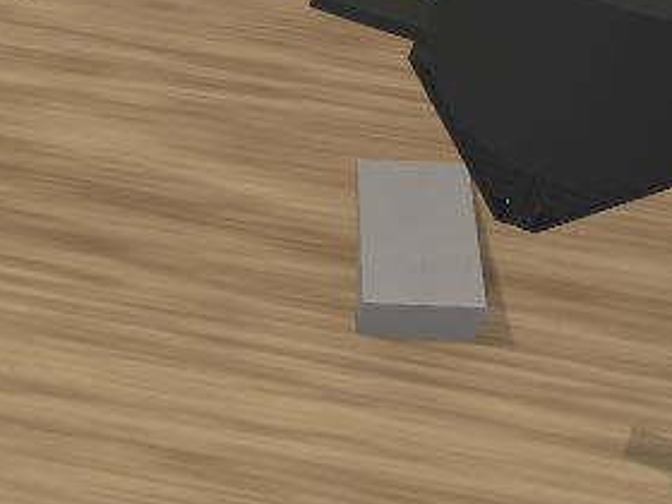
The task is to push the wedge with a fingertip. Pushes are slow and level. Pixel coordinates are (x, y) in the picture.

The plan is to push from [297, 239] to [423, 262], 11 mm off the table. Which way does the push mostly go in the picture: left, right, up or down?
right

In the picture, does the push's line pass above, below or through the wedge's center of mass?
Through it

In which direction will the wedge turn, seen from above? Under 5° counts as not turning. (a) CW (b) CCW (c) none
c
